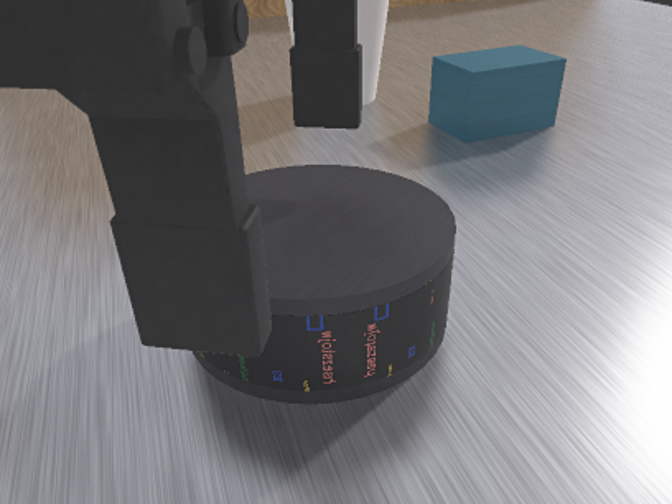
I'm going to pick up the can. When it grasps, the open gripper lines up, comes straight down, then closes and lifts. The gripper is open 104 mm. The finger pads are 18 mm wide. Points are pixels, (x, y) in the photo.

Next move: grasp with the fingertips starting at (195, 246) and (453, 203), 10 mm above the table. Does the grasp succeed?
No.
